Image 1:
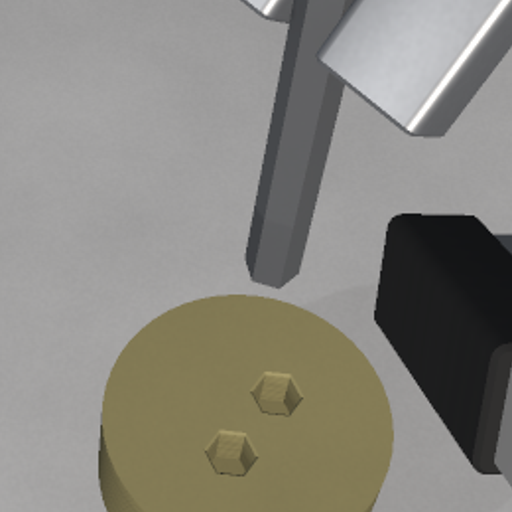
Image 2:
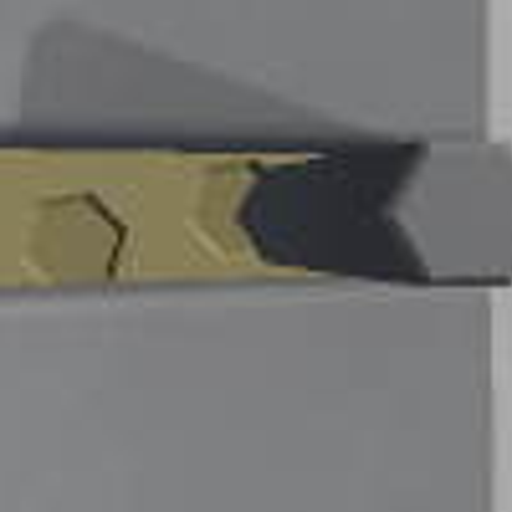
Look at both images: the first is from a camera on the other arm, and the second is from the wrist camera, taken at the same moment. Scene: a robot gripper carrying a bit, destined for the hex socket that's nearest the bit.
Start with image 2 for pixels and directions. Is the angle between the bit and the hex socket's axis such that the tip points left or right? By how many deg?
0°
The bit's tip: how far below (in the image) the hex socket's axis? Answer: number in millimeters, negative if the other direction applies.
0.7
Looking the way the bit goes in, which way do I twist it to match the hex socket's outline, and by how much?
Counterclockwise, 12°
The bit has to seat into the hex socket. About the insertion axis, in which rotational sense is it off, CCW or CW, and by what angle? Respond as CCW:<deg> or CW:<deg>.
CW:12
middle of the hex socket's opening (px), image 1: [231, 453]
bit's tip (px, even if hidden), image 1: [271, 267]
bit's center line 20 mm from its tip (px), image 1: [291, 173]
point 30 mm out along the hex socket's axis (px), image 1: [253, 353]
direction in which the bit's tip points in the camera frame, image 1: [0.03, 0.56, 0.83]
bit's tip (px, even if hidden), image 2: [290, 215]
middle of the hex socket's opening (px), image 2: [239, 208]
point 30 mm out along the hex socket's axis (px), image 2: [272, 206]
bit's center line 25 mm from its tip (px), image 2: [331, 214]
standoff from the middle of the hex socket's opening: 50.1 mm
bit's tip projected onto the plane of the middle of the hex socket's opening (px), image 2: [232, 217]
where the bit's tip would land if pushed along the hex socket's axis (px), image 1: [231, 447]
